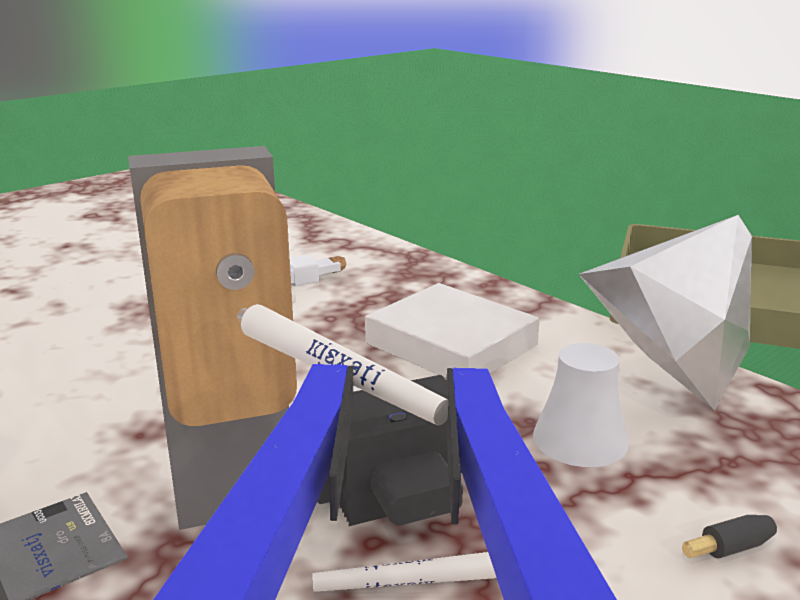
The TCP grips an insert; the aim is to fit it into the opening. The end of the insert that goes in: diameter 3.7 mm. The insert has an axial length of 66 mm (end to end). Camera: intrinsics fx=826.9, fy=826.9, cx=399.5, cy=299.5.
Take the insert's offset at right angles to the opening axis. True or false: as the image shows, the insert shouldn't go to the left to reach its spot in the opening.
True
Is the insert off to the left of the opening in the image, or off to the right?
It's off to the left.
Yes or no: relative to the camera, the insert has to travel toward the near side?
Yes
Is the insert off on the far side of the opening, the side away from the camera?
Yes
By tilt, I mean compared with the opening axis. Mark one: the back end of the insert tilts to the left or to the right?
right
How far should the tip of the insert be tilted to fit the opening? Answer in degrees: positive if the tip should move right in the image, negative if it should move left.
+27°
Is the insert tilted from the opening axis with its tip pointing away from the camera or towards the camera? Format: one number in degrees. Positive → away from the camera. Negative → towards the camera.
-8
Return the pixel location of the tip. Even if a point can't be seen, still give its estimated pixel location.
(242, 314)
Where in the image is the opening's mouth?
(235, 272)
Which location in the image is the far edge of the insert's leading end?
(244, 320)
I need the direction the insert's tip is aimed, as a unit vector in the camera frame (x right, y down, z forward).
[-0.73, -0.29, 0.63]
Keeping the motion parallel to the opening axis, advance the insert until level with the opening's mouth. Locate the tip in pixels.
(232, 285)
